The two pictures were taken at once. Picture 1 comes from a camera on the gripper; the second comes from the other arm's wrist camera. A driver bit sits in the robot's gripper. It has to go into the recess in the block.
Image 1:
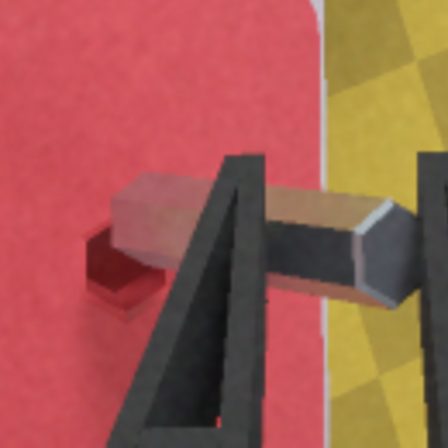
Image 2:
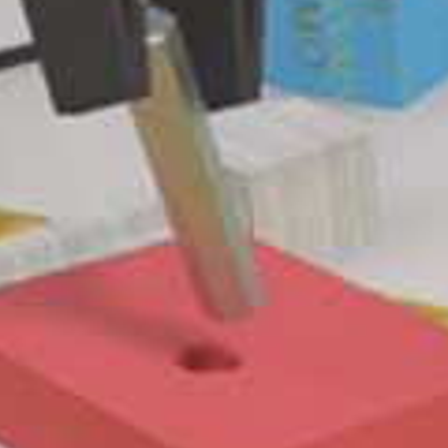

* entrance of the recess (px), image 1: [127, 265]
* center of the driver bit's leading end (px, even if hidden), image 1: [142, 217]
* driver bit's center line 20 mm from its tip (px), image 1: [281, 238]
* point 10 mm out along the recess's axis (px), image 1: [143, 291]
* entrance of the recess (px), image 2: [208, 357]
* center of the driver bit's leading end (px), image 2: [234, 306]
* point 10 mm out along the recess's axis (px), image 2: [205, 267]
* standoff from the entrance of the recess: 7.4 mm
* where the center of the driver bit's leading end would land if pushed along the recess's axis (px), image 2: [235, 373]
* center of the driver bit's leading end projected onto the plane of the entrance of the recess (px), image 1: [130, 201]

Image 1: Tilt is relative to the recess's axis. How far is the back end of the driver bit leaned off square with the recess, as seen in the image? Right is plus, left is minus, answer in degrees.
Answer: 21°

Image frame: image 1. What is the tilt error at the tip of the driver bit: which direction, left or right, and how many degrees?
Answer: Left, 21°

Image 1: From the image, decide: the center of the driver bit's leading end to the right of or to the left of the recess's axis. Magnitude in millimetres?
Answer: 0.2 mm right

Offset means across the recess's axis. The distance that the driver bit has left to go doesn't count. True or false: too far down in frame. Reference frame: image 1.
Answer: False

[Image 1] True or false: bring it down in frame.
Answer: True

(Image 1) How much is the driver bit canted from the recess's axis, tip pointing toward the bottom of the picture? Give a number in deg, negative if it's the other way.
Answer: 4

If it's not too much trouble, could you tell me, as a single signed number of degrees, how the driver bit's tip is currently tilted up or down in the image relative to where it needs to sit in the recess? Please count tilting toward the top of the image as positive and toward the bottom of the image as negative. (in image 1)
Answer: -4°

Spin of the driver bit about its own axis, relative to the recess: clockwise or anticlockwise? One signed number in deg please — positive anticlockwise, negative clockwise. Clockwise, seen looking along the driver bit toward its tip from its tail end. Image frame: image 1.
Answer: 0
